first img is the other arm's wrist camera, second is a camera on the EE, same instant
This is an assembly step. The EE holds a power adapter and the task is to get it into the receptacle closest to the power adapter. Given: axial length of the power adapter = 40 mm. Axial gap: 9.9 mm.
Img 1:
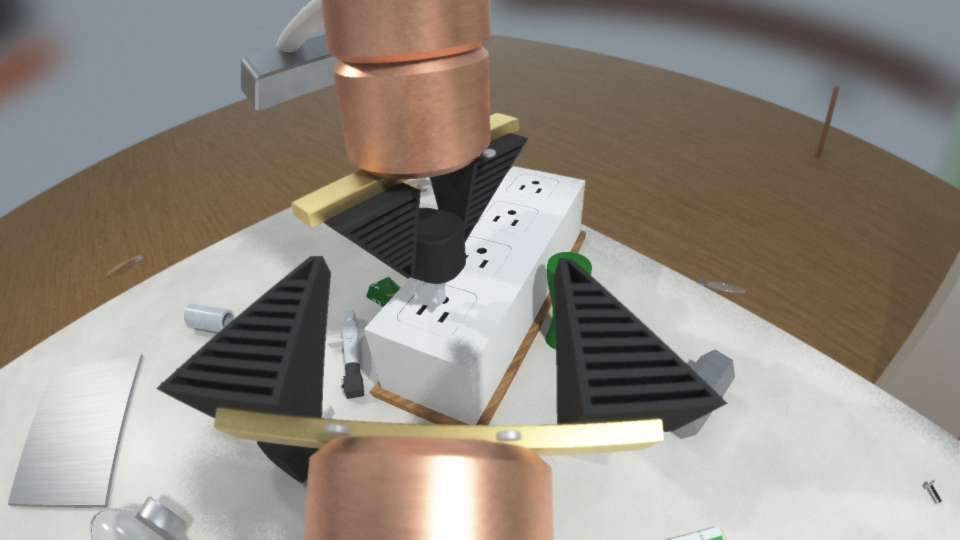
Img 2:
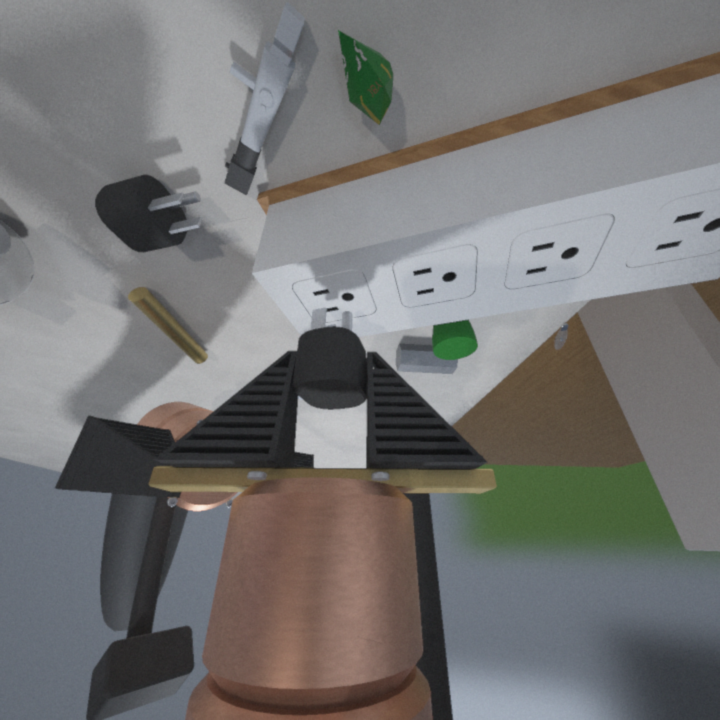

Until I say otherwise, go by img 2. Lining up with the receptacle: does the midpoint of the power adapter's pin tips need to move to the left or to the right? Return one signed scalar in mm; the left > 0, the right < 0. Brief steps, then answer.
Leading end at (335,315), receptacle at (336,299)
Gap along the axis ≈ 9.9 mm
Pushed straight in, it lands at (336,299)
Its miss has a component of 0.0 px to the right
Scale that way ≈ 2.09 px/mm
Offset = 0.0 / 2.09 = 0.0 mm
So: 0.0
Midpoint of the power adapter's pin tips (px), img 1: (435,292)
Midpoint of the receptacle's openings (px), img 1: (437,307)
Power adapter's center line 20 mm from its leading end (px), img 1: (431,260)
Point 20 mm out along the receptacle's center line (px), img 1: (433,276)
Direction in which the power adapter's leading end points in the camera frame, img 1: [0.03, 0.78, 0.62]
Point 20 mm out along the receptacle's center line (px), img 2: (334,333)
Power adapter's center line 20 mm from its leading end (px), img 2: (333,352)
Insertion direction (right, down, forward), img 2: [0.00, -0.86, 0.51]
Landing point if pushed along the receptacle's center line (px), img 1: (437,306)
